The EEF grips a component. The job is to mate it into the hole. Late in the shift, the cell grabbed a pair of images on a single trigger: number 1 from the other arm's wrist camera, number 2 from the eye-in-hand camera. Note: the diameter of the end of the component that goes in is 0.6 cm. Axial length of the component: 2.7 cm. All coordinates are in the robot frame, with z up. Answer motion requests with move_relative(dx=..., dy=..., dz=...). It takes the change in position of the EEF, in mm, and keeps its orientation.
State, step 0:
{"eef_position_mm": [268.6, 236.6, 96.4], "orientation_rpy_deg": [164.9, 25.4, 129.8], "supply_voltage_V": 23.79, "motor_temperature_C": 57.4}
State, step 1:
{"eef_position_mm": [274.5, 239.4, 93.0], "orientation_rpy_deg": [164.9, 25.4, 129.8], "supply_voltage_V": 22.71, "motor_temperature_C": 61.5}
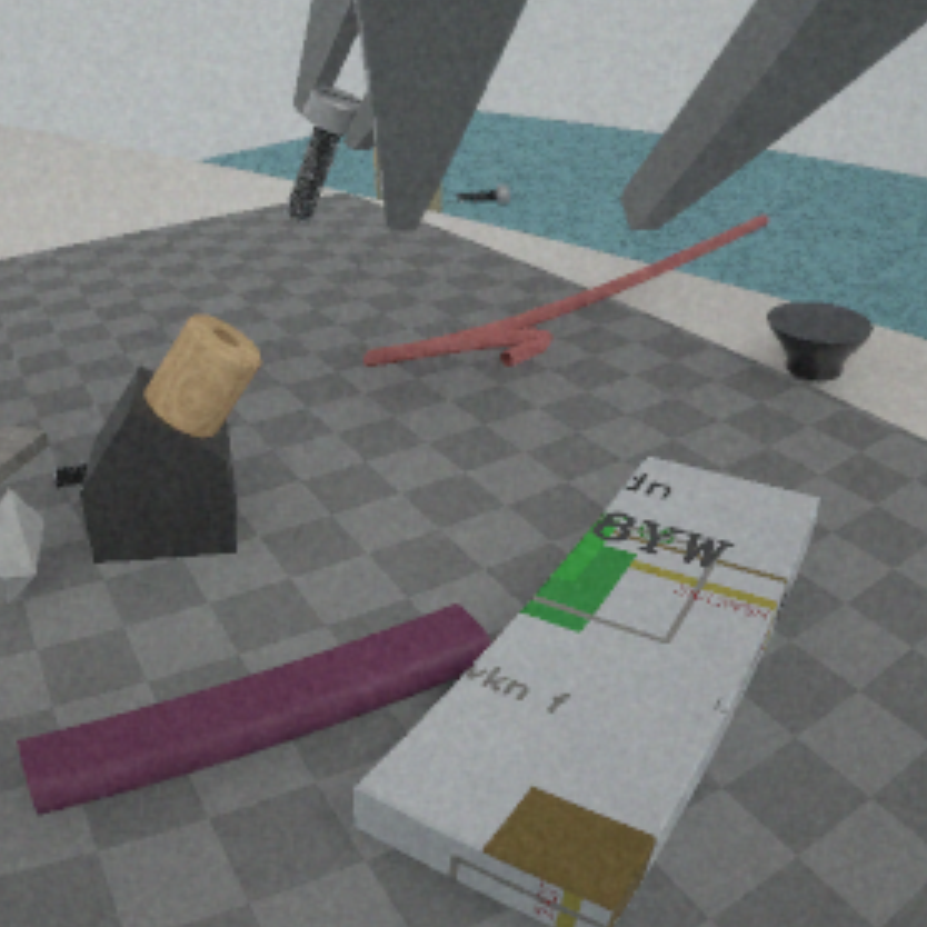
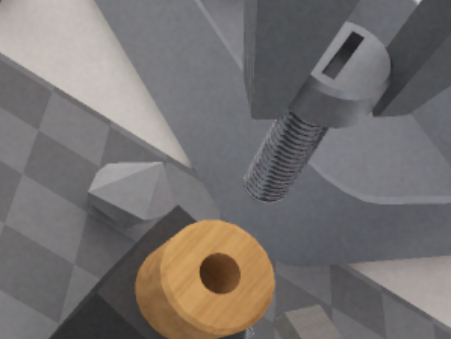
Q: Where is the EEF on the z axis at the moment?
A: 93.0 mm
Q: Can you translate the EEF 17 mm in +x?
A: move_relative(dx=17.0, dy=0.0, dz=0.0)
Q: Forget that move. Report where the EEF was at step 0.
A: [268.6, 236.6, 96.4]
